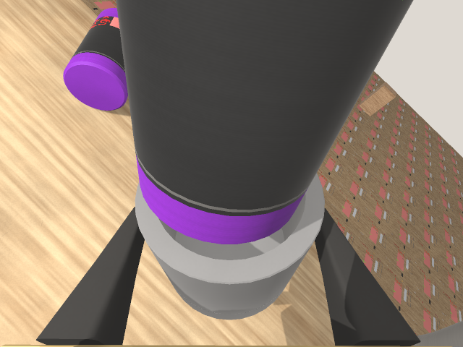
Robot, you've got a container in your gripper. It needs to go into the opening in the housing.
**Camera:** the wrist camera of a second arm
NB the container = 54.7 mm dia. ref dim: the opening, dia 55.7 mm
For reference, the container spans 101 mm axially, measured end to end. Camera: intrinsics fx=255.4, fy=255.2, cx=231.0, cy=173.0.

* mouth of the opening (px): (230, 186)
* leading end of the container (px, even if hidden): (221, 177)
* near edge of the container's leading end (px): (223, 241)
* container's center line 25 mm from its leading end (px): (233, 117)
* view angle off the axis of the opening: 36 deg
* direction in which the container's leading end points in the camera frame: [-0.16, 0.70, 0.69]
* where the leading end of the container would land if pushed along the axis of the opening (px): (222, 187)

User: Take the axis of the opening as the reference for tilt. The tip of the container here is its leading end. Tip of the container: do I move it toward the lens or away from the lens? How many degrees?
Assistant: Away from the lens, 7°

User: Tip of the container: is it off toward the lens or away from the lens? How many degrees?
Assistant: Toward the lens, 7°

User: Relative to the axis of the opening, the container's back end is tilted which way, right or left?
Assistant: right
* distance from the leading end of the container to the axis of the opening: 3 mm
